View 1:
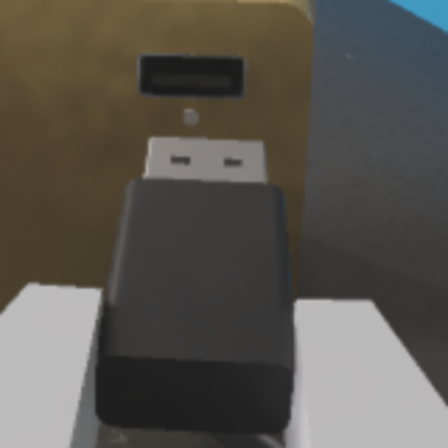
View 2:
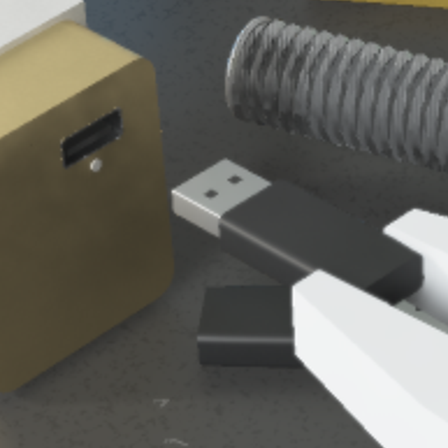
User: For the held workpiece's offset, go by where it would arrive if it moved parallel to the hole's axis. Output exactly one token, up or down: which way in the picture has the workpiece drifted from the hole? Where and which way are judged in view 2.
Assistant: up
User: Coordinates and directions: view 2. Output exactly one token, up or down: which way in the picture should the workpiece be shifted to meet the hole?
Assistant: down
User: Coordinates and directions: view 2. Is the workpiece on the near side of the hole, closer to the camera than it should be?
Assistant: No
